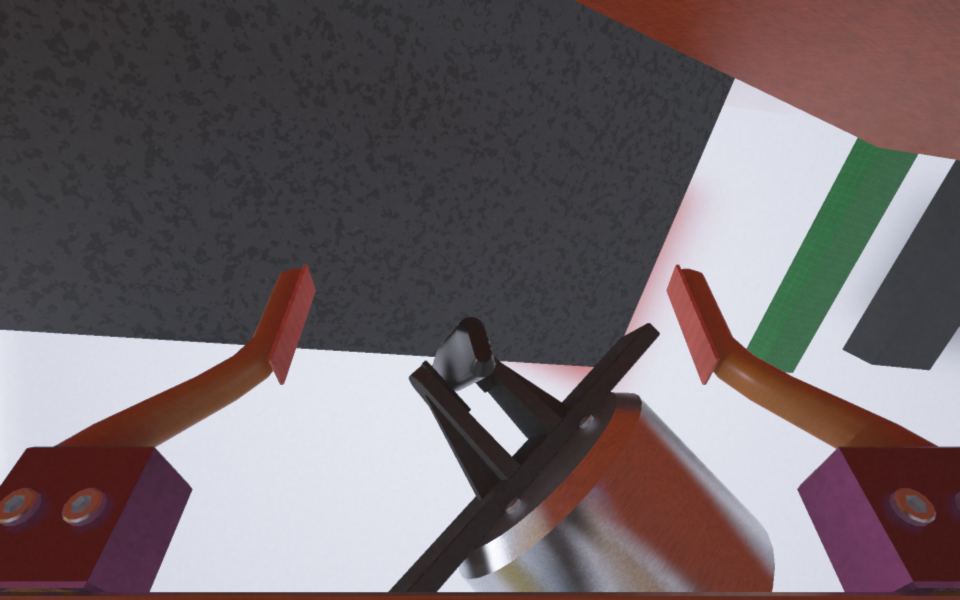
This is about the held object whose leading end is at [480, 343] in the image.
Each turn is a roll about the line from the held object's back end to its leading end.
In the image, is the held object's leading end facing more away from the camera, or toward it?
Toward

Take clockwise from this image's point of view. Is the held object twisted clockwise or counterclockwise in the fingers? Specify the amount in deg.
Clockwise, 26.2 degrees

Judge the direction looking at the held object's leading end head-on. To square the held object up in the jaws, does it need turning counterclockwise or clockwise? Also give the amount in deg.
Counterclockwise, 26.2 degrees

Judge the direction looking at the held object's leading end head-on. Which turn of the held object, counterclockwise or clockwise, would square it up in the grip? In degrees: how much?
Counterclockwise, 26.2 degrees

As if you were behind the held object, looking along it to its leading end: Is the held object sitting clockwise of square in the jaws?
No
